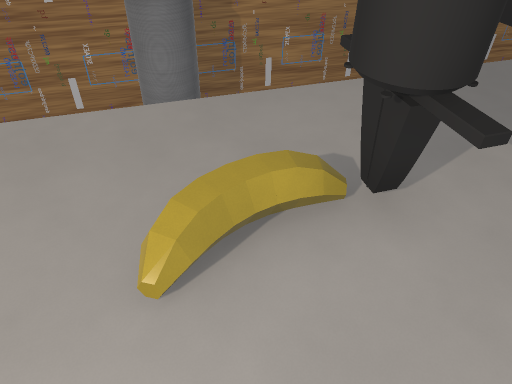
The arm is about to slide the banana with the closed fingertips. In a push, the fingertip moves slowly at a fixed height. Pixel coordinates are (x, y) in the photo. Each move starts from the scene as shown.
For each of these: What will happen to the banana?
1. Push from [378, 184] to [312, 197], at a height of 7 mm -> It slides along with almost no turn.
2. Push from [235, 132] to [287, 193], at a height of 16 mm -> It slides, and turns clockwise by about 30° (seen from above).
